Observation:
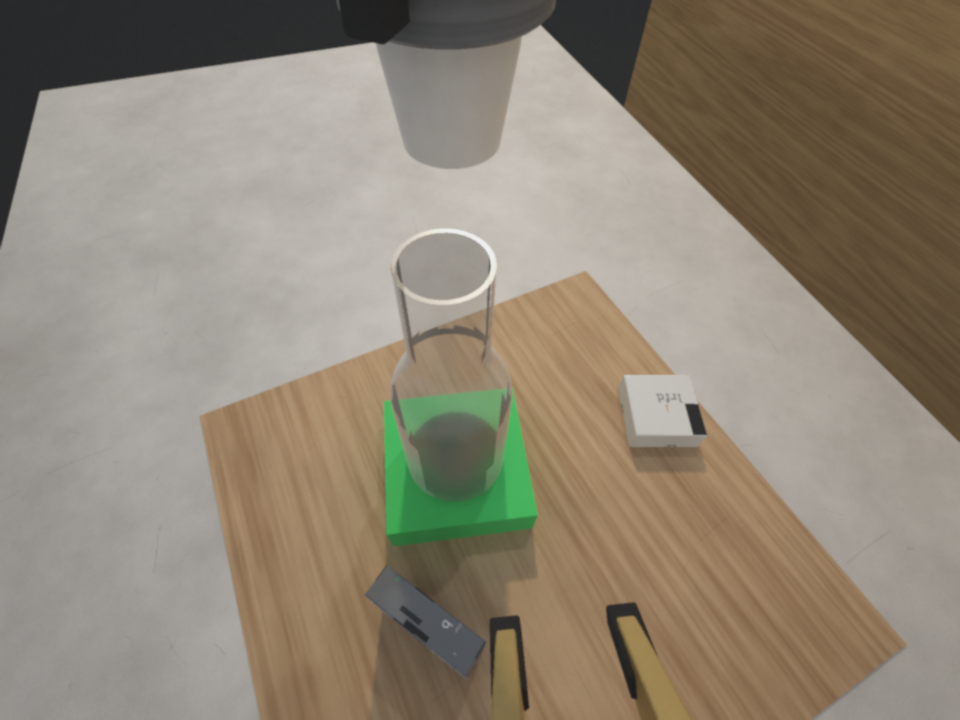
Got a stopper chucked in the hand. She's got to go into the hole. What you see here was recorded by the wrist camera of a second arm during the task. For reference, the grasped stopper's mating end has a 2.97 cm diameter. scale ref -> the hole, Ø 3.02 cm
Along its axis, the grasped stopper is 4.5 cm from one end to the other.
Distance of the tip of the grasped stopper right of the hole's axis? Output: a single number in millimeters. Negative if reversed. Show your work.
Tip at [452, 139], hole at [443, 264]
Gap along the axis ≈ 43.1 mm
Pushed straight in, it lands at [456, 268]
Its miss has a component of 12.3 px right
Scale that way ≈ 3.17 px/mm
Offset = 12.3 / 3.17 = 3.9 mm
Answer: +3.9
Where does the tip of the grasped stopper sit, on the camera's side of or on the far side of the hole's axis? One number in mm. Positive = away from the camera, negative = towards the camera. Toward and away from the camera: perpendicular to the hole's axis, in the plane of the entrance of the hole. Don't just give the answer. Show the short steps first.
Tip at [452, 139], hole at [443, 264]
Gap along the axis ≈ 43.1 mm
Pushed straight in, it lands at [456, 268]
Its miss has a component of 4.2 px towards the camera
Scale that way ≈ 2.27 px/mm
Offset = 4.2 / 2.27 = 1.9 mm
Answer: -1.9
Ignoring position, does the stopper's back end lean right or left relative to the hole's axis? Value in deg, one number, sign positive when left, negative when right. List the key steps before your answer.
Tip at [452, 139]
20 mm back along its center line: [449, 49]
If it were straight, that would be at [449, 49]
The difference has a component of 0.0 px left
At about 4.82 px/mm, that's 0.0 / 4.82 = 0.0 mm
Its back end leans asin(0.0 / 20) = 0° that way
Answer: 0
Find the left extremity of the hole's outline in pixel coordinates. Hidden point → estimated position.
[395, 266]
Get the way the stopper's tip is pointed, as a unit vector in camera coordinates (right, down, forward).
[-0.02, 0.56, 0.83]
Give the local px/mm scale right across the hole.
3.2
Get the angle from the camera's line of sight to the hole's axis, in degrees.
46
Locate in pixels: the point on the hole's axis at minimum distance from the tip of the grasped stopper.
[435, 135]
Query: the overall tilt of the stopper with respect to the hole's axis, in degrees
0
